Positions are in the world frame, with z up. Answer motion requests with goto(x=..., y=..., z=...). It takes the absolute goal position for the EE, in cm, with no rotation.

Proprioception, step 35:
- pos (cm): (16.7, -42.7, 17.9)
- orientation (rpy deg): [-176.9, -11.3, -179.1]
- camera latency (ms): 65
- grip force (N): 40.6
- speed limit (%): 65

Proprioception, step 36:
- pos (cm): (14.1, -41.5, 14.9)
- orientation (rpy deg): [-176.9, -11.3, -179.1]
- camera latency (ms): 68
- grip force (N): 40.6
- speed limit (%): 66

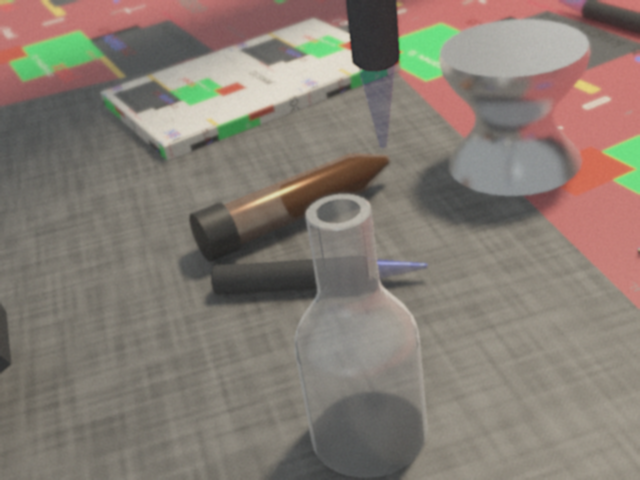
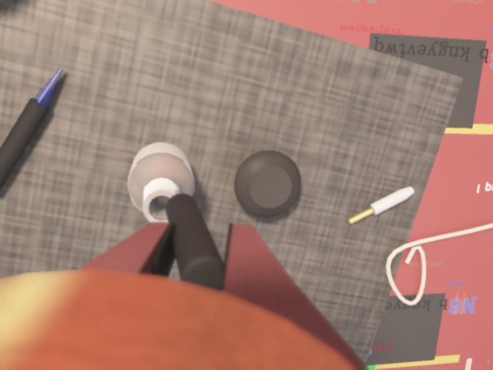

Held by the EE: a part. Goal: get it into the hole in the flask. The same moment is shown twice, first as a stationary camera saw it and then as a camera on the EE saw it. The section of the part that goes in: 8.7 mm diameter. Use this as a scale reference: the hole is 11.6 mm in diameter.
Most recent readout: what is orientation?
[-176.9, -11.3, -179.1]
